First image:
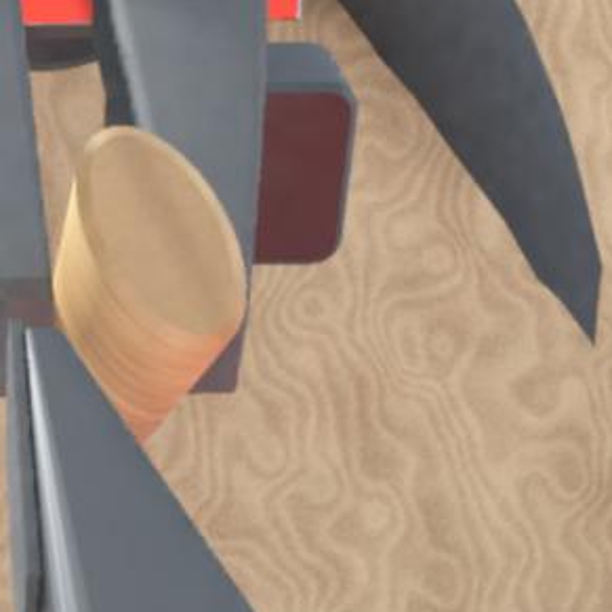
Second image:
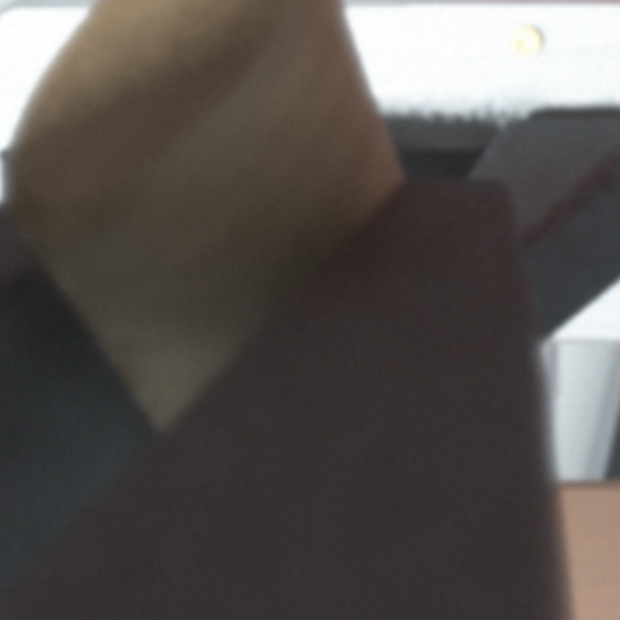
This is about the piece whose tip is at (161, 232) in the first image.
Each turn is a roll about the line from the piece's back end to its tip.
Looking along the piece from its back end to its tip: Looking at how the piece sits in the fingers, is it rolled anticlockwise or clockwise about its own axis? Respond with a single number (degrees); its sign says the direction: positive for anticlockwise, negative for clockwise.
-25
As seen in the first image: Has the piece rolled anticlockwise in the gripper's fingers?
Yes
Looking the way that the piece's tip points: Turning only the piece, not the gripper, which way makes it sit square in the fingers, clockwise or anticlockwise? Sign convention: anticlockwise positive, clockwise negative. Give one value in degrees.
25
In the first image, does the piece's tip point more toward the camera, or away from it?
Toward
